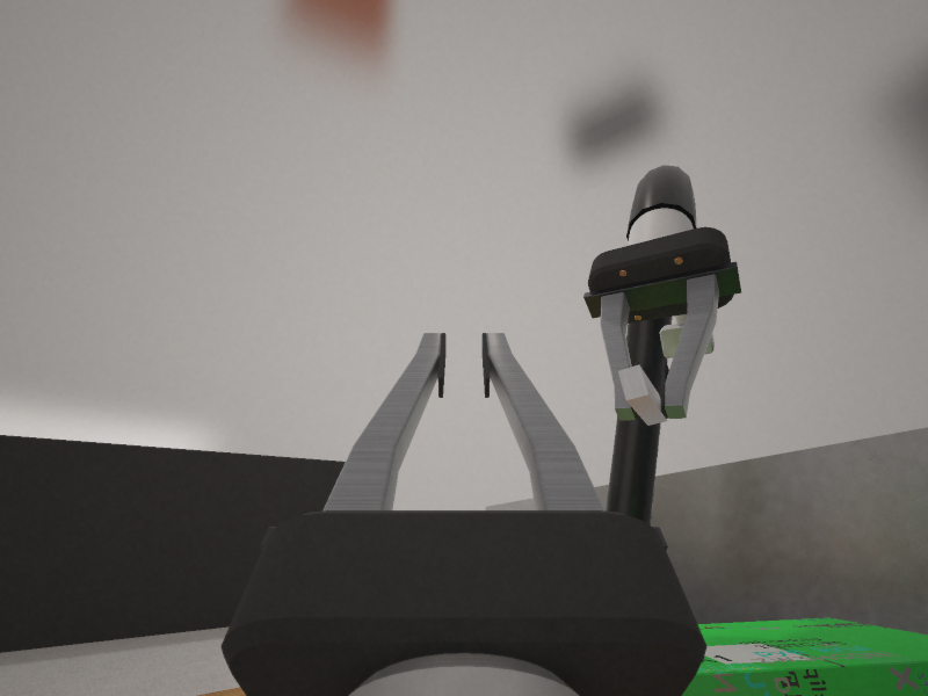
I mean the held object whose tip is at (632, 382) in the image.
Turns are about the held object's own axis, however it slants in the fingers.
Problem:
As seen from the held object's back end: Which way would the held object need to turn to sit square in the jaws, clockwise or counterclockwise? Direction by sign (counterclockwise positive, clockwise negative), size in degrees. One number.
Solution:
13
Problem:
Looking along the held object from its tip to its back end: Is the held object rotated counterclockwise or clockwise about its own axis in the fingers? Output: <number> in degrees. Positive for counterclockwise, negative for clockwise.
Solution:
13
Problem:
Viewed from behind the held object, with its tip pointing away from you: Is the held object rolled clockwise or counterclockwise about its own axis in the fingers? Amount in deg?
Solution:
clockwise, 13°
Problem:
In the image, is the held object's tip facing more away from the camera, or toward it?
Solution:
toward
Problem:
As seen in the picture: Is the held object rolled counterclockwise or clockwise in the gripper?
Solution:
counterclockwise
